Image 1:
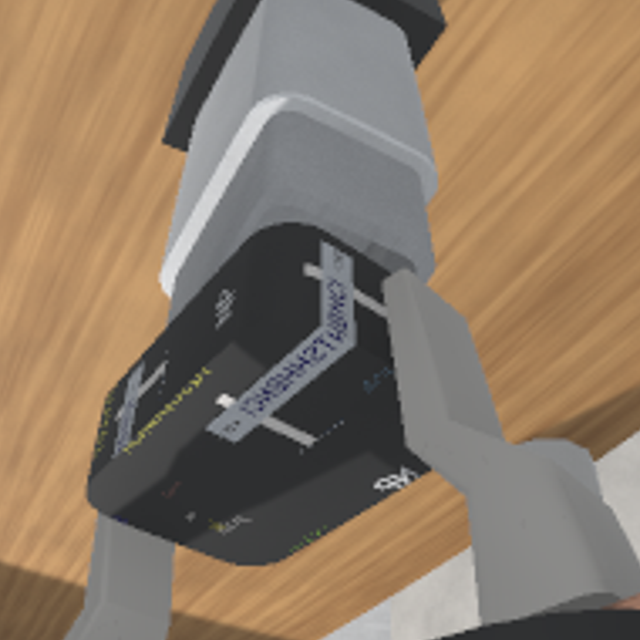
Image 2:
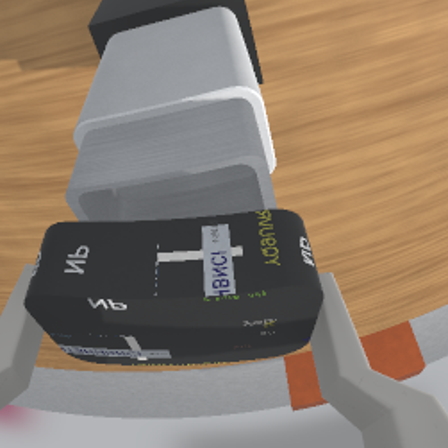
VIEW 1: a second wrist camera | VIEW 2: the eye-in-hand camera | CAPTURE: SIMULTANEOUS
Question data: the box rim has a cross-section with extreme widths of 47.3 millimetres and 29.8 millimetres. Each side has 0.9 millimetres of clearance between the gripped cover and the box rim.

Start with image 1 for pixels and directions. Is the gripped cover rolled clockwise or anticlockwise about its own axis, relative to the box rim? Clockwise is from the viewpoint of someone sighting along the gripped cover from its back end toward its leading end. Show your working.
Across its leading end, its midline runs from (169, 322) to (359, 419)
Matched to the box rim, that would run from (161, 334) to (370, 410)
So it's rolled about 9° clockwise
=> Clockwise
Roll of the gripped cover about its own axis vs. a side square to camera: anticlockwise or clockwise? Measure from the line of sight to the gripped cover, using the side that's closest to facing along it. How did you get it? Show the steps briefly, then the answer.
Across its leading end, its midline runs from (169, 322) to (359, 419)
Square to the camera, that would run from (154, 367) to (387, 381)
So it's rolled about 34° clockwise
=> Clockwise
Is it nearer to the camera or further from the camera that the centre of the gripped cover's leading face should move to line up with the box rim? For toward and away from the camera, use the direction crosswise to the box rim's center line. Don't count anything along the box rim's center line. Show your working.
Image 1: leading end at (270, 373), box rim at (287, 320)
Image 2: leading end at (177, 267), box rim at (175, 217)
Let g be the gap along the axis, d the offset away from image 1's camera, and s the offset to the right in image 1
s ≈ -2.2 mm
In image 1 it looks 8.2 mm out along the axis: 0.7 g + 0.71 d + 0.01 s = 8.2
In image 2 it looks 11.4 mm out along the axis: 0.77 g - 0.43 d - 0.47 s = 11.4
Solving: g = 12.9 mm, d = -1.1 mm
=> Further
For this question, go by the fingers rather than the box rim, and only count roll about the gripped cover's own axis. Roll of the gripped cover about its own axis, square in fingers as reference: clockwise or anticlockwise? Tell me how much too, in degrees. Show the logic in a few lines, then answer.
Across its leading end, its midline runs from (169, 322) to (359, 419)
Square in the fingers, that would run from (179, 313) to (349, 426)
So it's rolled about 8° anticlockwise
=> Anticlockwise, 8 degrees
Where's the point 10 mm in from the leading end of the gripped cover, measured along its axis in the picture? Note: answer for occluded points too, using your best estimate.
(267, 426)
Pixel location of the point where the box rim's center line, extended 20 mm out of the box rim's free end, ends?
(283, 416)
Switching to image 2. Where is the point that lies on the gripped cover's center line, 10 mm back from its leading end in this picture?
(177, 306)
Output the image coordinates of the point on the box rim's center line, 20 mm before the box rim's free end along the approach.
(174, 289)
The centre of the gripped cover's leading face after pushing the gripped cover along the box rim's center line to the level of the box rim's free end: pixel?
(178, 223)
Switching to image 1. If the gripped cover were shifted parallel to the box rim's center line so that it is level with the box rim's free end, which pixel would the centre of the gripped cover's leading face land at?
(274, 314)
